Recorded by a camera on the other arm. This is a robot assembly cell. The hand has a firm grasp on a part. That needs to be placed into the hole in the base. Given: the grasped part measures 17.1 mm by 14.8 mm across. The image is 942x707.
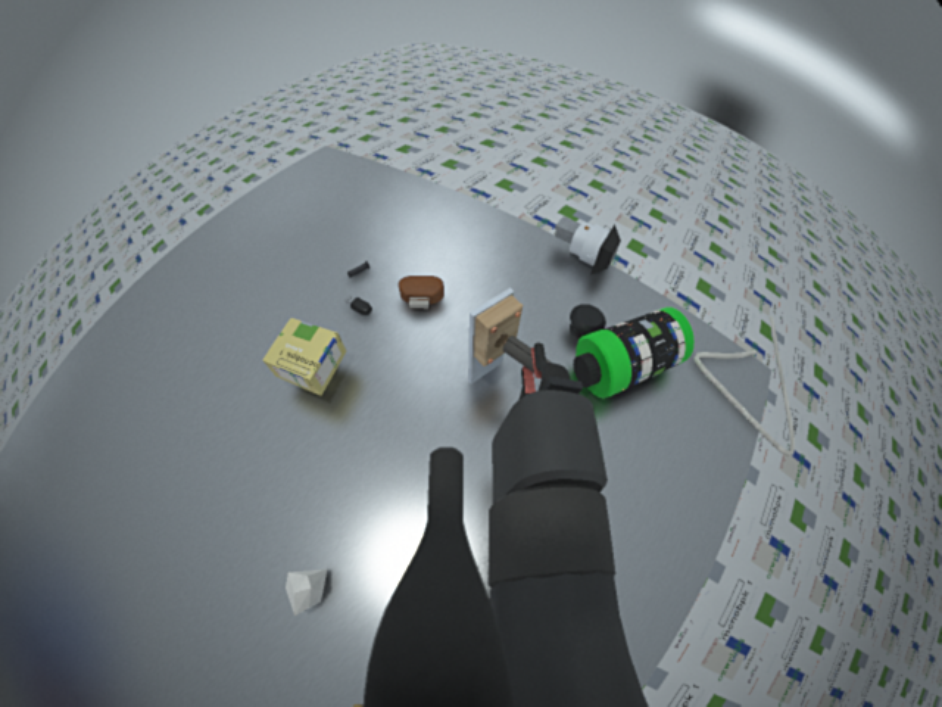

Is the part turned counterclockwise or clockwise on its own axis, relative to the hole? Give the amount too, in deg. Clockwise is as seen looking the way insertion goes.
Can't tell exactly from this view: probably between 3 degrees clockwise and 29 degrees counterclockwise. I'd look again from closer, or from another side.
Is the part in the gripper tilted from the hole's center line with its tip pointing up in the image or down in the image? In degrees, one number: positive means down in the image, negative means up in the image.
10
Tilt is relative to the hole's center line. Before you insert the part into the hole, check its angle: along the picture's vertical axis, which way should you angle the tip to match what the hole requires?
Up
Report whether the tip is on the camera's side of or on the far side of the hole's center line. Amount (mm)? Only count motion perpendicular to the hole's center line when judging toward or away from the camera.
Hard to tell from this view: somewhere between 13 mm to the camera's side and 0 mm. I'd look again from closer, or from another side.
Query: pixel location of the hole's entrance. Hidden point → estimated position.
(501, 340)
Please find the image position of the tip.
(507, 342)
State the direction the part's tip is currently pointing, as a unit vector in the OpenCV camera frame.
[-0.78, -0.57, 0.27]
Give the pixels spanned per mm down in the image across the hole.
1.3
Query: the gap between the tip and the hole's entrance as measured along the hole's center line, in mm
6 mm
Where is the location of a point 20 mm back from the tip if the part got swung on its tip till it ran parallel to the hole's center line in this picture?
(524, 360)
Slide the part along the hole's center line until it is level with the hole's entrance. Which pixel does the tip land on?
(502, 338)
